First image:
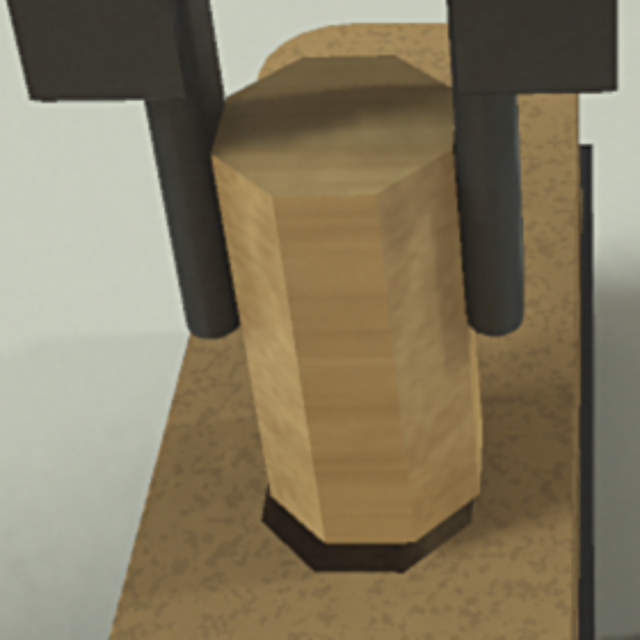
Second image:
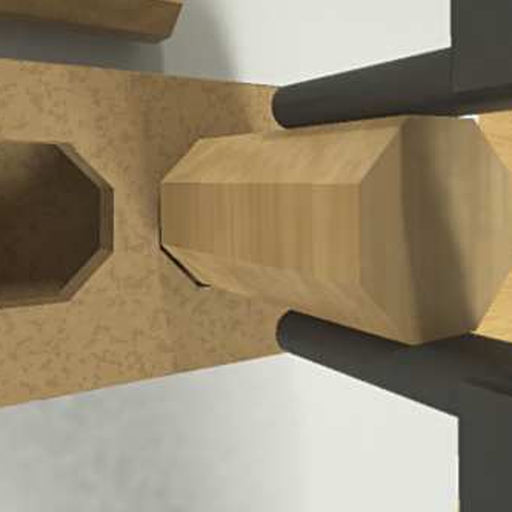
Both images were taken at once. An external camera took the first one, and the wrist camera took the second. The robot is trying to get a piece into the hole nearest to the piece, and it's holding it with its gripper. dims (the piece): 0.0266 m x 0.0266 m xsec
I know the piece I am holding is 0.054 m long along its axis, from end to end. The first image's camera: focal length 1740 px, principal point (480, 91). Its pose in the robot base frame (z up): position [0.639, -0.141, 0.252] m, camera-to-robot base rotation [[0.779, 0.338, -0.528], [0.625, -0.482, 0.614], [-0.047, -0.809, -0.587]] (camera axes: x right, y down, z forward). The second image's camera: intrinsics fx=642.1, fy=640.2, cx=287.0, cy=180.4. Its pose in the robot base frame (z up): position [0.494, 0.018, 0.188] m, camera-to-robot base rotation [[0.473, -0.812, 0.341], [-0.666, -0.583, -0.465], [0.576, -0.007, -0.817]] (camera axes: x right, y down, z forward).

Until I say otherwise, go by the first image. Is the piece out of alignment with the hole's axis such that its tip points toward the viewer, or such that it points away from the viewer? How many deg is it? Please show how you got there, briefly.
If it were straight, the piece would be seen about 42° from end-on
It's seen about 44° from end-on
Its tail end leans 44 - 42 = 2° away from the viewer, so its tip points toward the viewer
=> toward, 2°
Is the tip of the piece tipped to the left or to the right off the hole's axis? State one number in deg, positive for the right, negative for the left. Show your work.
Tip at (378, 462)
50 mm back along its center line: (340, 153)
If it were straight, that would be at (342, 159)
The difference has a component of 1.5 px to the left
At about 8.86 px/mm, that's 1.5 / 8.86 = 0.2 mm
Its tail end leans asin(0.2 / 50) = 0° that way
=> 0
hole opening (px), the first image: (370, 488)
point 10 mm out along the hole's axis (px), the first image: (363, 435)
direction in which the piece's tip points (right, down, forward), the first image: [0.05, 0.82, 0.57]
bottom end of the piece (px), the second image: (226, 210)
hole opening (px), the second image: (223, 215)
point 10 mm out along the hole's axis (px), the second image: (250, 217)
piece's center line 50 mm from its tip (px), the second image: (417, 225)
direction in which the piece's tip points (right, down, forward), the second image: [-0.56, 0.00, 0.83]
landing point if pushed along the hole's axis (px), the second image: (217, 209)
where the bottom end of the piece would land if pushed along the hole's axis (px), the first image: (380, 480)
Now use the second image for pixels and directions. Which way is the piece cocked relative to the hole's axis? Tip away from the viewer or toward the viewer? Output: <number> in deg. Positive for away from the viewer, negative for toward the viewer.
1
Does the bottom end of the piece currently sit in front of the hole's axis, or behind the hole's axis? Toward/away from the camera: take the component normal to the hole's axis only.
in front
